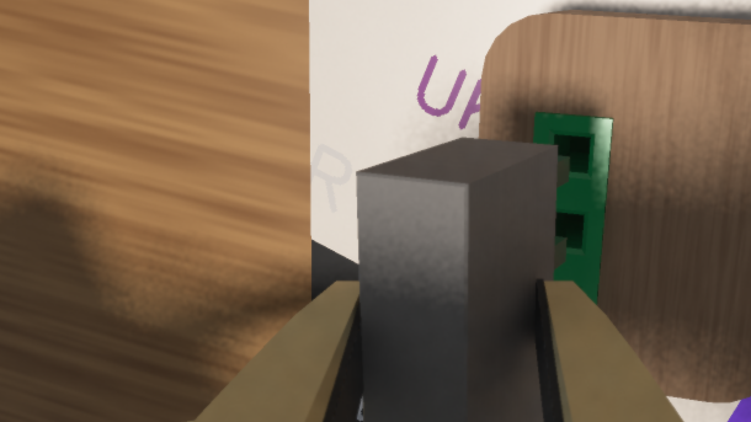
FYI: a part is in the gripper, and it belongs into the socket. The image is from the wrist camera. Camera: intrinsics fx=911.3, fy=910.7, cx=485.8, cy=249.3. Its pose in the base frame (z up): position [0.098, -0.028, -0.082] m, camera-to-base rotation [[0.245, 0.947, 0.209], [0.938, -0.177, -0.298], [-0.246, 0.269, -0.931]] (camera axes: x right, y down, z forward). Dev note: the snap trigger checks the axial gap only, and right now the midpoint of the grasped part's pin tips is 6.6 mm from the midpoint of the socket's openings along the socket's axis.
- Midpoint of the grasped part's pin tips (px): (554, 247)
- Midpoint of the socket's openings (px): (564, 231)
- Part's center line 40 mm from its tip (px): (425, 338)
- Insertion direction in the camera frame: [0.25, -0.27, 0.93]
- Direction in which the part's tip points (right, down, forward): [0.42, -0.25, 0.87]
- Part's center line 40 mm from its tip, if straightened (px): (489, 347)
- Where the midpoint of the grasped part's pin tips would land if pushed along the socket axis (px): (562, 236)
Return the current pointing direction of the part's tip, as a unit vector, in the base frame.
[0.05, 0.18, -0.98]
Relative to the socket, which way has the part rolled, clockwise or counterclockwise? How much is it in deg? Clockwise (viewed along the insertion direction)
Counterclockwise, 2°
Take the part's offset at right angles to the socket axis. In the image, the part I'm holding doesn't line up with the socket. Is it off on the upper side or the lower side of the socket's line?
lower
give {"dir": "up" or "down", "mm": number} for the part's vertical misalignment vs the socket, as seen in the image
{"dir": "down", "mm": 0.8}
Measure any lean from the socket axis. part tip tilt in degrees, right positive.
11
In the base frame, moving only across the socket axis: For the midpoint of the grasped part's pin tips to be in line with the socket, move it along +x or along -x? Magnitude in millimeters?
-x, 0.7 mm
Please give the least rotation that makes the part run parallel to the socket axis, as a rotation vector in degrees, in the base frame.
[-10, 3, 0]
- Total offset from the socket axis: 0.9 mm
